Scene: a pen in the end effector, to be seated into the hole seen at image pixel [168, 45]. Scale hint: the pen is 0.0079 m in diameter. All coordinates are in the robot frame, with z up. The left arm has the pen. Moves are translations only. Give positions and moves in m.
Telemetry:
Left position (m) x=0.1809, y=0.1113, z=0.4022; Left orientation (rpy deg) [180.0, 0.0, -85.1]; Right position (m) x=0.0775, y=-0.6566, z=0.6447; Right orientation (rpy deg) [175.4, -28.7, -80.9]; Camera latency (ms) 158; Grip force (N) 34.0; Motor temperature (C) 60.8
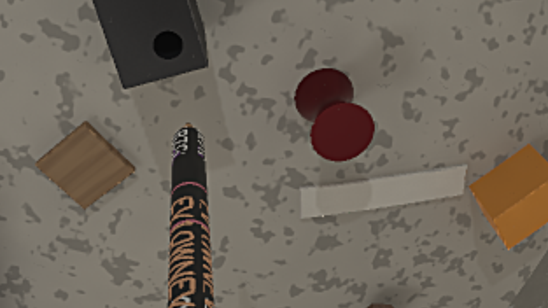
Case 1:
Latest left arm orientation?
[180.0, 0.0, -85.1]
